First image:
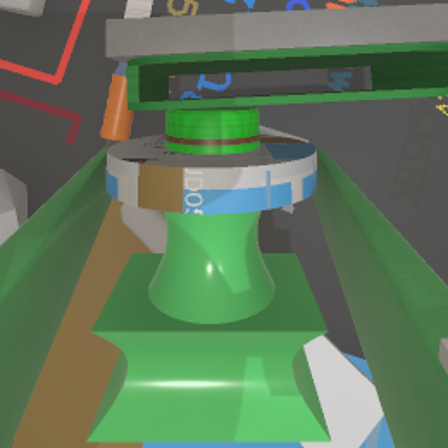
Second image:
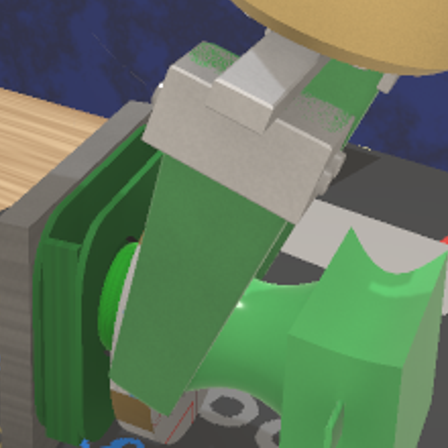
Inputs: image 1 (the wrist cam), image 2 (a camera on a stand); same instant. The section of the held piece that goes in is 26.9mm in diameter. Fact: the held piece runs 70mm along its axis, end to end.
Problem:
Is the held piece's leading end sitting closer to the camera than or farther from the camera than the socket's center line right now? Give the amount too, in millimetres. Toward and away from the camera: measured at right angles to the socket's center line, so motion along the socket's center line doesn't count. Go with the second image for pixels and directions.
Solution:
3.8 mm closer
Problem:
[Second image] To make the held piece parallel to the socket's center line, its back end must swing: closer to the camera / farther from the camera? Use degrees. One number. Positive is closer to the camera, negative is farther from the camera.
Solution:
-1
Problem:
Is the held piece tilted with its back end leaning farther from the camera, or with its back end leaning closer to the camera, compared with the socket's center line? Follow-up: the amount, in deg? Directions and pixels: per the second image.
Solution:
1° closer
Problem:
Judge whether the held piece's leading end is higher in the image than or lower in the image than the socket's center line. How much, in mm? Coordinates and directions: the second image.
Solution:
0.0 mm
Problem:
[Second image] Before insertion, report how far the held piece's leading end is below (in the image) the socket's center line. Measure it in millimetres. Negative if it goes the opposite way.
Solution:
0.0
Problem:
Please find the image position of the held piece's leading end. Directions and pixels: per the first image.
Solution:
x=212, y=107
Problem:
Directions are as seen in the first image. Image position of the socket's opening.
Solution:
x=223, y=103
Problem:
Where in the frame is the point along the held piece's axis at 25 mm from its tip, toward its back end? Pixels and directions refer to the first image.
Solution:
x=212, y=198
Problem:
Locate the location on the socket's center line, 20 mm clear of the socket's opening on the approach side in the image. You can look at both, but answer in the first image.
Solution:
x=227, y=174
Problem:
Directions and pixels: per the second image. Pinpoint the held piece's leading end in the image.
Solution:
x=120, y=295
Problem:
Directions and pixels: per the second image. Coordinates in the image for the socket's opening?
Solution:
x=121, y=296
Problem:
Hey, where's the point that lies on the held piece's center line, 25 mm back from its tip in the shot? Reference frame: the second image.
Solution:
x=217, y=325
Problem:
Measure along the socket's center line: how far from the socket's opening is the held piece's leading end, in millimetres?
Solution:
0.9 mm
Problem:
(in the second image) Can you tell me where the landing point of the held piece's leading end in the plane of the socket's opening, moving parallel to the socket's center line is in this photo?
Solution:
x=116, y=294
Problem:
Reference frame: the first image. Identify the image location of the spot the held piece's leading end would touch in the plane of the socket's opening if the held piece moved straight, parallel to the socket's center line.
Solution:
x=212, y=104
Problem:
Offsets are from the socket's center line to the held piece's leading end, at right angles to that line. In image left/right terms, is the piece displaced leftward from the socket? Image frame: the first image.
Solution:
Yes
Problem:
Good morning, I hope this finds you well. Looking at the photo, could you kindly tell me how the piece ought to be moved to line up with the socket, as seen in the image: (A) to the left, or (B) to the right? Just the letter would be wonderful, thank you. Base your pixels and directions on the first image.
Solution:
B
